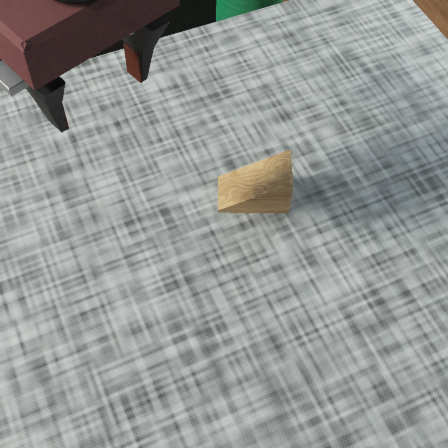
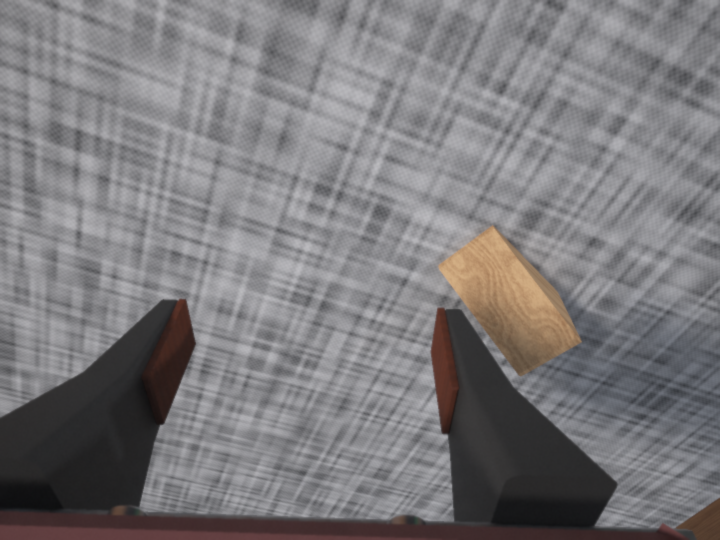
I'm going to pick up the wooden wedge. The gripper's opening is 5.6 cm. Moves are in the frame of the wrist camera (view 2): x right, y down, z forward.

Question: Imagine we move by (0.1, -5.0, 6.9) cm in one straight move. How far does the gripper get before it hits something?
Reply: All the way

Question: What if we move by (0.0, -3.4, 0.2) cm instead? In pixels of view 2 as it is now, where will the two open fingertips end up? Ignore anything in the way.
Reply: (194, 174) and (432, 182)

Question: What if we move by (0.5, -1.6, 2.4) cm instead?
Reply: (236, 255) and (437, 262)

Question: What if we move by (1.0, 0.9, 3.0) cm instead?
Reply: (259, 342) and (452, 348)

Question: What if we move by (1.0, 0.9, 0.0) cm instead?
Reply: (233, 362) and (474, 370)
